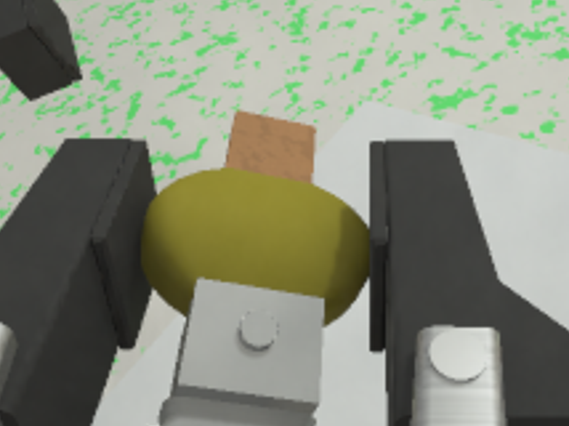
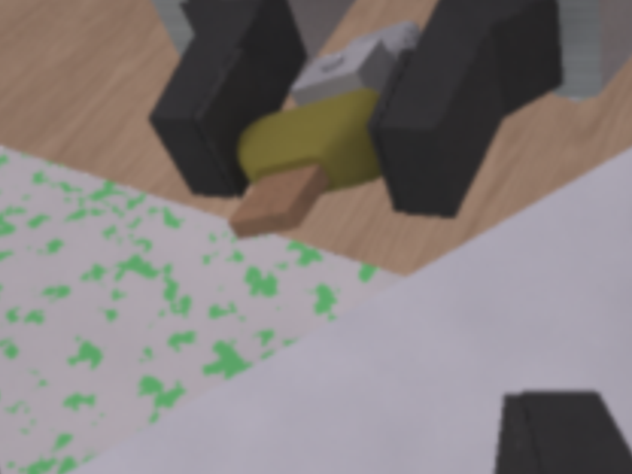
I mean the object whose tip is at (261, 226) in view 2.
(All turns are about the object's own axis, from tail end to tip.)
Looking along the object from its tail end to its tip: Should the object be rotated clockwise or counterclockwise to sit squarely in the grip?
counterclockwise
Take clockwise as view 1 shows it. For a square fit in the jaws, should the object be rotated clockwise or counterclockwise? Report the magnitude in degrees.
counterclockwise, 17 deg
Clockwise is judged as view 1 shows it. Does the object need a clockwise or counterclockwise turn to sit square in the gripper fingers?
counterclockwise
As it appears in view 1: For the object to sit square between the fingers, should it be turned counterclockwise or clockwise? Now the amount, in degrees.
counterclockwise, 17 deg
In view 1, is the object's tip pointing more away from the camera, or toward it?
away
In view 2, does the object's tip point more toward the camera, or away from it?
toward
